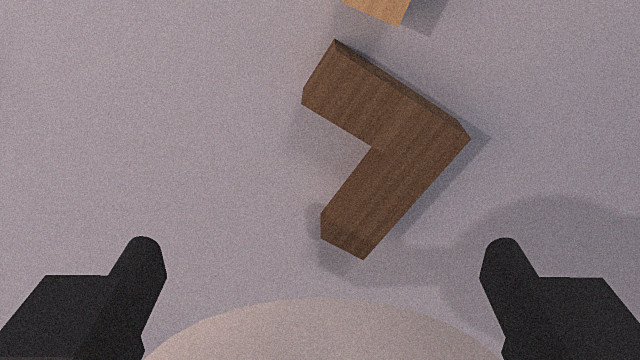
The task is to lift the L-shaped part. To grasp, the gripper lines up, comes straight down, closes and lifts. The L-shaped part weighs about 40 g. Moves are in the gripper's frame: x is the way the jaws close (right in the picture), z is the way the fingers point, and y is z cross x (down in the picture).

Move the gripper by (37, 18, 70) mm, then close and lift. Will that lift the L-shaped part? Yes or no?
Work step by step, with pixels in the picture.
Open fingertips: (290, 196) and (504, 197)
Their height above the table: 6 mm
Way in: clear.
The fingers overlap it by 16 mm from their tips.
Width at the pads: 32 mm
Once gripped, the pads press on it head-on.
Weight: about 40 g
Center of mass: (378, 152), 27 mm horizontally from the middle of where it's gripped
The pads can hold that.
Answer: Yes

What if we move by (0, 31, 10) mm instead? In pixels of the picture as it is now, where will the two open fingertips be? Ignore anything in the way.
(187, 304) and (459, 305)

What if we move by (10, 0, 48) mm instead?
(224, 186) and (469, 187)
